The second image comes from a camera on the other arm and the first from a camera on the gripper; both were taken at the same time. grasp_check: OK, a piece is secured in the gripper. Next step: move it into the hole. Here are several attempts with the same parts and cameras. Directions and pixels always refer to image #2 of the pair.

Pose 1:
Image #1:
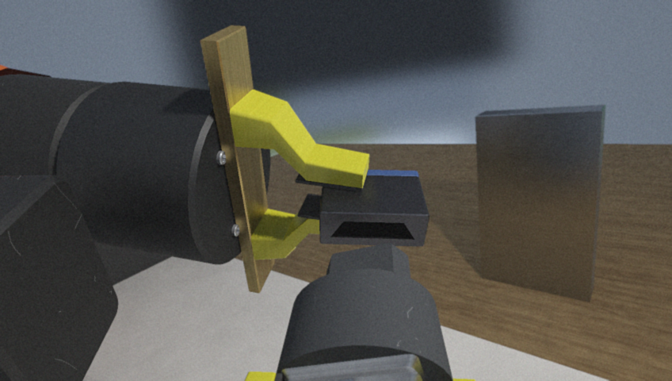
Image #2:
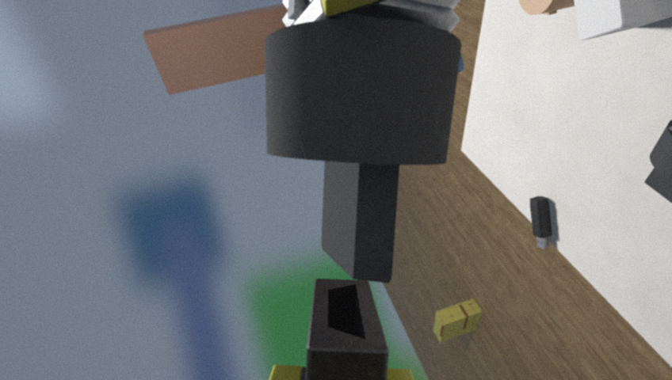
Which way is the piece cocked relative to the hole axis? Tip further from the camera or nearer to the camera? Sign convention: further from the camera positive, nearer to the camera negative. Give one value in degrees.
2

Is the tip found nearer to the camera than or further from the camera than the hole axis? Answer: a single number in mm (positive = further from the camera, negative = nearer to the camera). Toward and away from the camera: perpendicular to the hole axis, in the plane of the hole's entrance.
-3.5
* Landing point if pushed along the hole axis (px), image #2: (345, 313)

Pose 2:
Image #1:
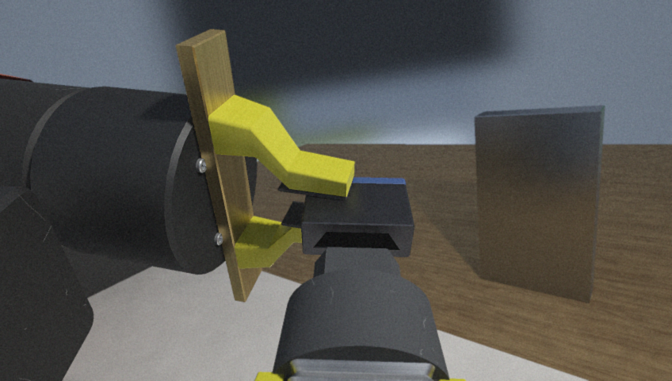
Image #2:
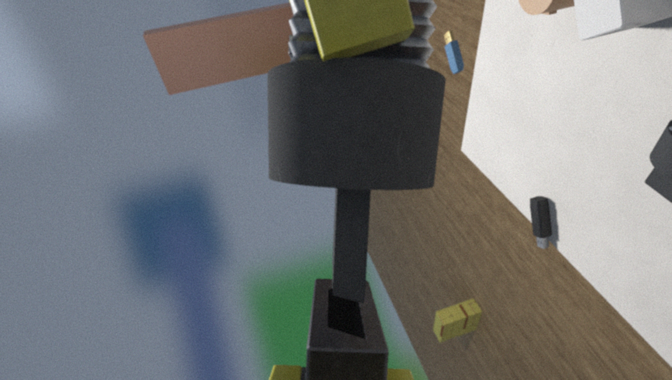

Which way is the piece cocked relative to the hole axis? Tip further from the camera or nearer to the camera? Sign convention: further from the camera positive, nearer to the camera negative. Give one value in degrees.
0

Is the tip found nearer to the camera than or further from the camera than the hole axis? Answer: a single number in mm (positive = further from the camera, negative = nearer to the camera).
0.0
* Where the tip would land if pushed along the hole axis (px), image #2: (344, 306)

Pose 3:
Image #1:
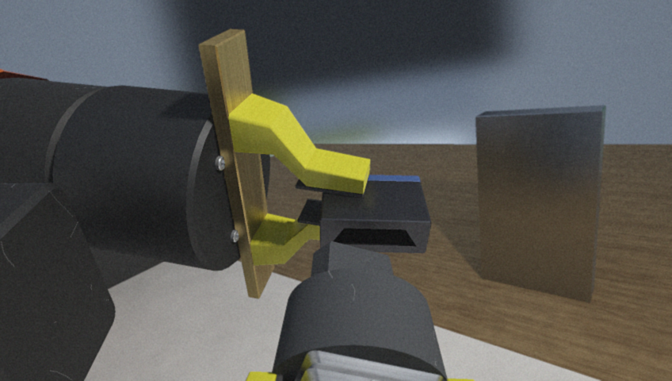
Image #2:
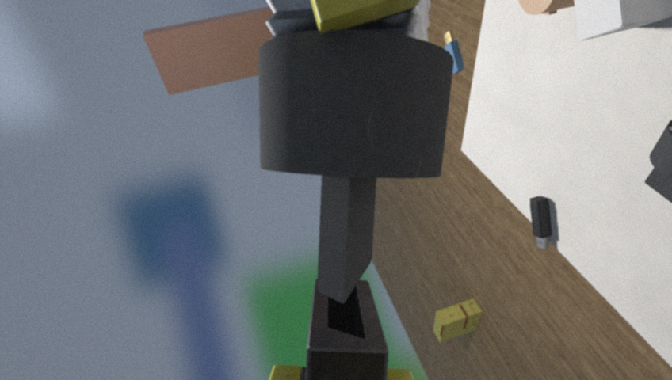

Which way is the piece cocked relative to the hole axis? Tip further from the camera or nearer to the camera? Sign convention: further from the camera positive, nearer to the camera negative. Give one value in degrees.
0

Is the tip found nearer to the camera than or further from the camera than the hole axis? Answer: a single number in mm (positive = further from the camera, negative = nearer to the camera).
-5.9
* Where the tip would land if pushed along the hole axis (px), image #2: (343, 318)

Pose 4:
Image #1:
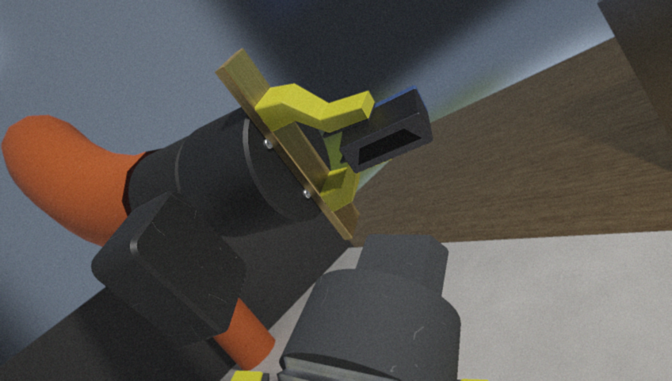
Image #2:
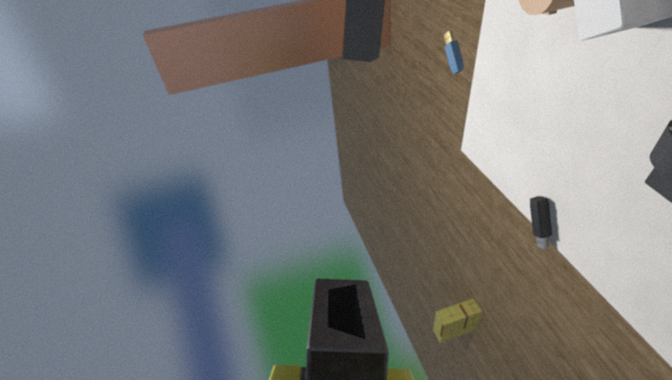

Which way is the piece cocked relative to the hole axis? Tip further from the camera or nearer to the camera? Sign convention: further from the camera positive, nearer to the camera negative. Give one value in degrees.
16

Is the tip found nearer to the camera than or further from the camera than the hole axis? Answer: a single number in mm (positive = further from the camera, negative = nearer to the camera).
4.5
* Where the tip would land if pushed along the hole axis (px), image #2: (350, 299)
